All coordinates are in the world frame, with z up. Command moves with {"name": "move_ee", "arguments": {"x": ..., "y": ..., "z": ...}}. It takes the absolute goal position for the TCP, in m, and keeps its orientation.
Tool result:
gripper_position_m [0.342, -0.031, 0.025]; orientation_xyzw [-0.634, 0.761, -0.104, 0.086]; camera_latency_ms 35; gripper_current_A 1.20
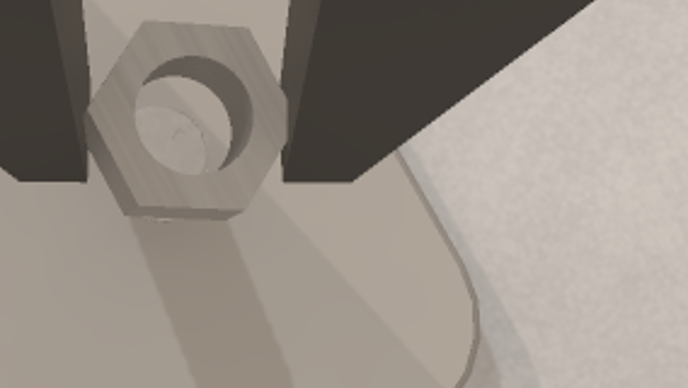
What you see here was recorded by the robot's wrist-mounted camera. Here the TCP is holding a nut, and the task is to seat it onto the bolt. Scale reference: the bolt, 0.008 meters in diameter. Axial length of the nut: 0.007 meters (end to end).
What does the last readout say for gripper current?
1.20 A

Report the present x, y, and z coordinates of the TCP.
[0.342, -0.031, 0.025]

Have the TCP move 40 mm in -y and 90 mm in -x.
{"name": "move_ee", "arguments": {"x": 0.252, "y": -0.071, "z": 0.025}}
